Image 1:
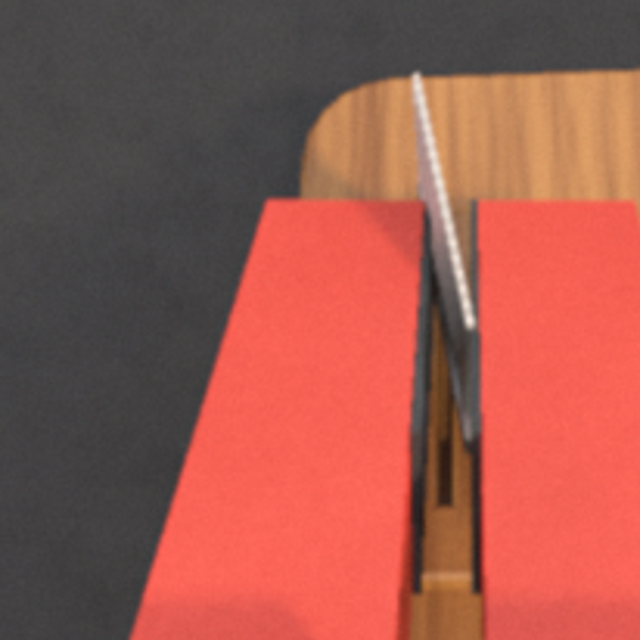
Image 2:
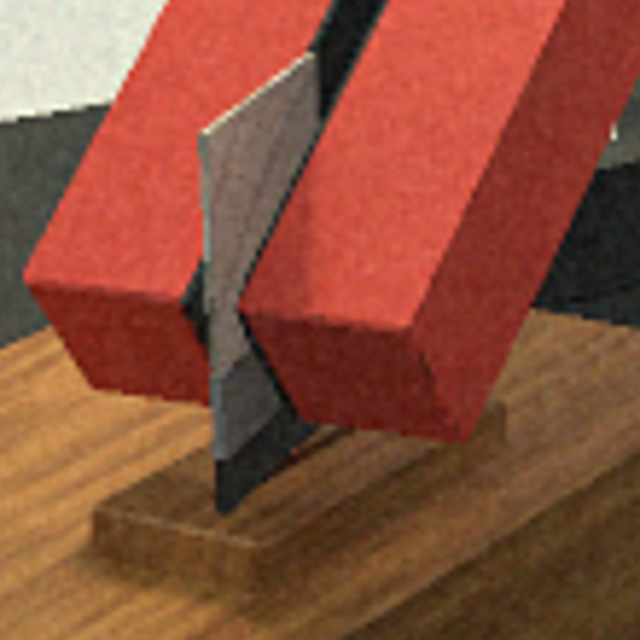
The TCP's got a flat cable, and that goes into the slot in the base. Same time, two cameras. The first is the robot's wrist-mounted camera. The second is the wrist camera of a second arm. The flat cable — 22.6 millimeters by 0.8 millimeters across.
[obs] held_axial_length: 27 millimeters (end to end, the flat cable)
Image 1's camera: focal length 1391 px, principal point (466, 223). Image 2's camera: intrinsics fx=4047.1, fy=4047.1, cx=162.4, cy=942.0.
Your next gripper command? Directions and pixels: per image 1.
Tilt the flat cable's top 4° left, pivoting on its bottom. Twist it 11° clockwise, as seen from its top. Move the flat cable 1 mm left and 4 mm closer to the camera. Then push it straight in.
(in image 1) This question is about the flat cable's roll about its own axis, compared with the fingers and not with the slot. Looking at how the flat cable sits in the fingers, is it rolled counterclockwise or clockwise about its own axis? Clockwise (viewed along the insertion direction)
counterclockwise
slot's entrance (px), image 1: (445, 381)
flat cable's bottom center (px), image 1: (446, 341)
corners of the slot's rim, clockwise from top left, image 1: (438, 267), (453, 267), (453, 505), (436, 505)
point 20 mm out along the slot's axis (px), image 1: (427, 288)
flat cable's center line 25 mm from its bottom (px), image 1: (442, 207)
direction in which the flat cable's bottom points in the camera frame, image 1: [0.00, 0.48, 0.87]
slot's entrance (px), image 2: (304, 450)
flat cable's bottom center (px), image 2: (276, 461)
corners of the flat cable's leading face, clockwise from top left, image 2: (217, 513), (321, 412), (332, 412), (228, 514)
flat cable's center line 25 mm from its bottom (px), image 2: (260, 121)
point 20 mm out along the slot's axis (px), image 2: (310, 183)
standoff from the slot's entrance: 0 mm
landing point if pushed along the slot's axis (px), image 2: (276, 465)
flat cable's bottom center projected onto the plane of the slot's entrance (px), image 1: (446, 342)
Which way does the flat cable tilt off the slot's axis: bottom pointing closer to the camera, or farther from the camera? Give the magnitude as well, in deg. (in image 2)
closer, 1°
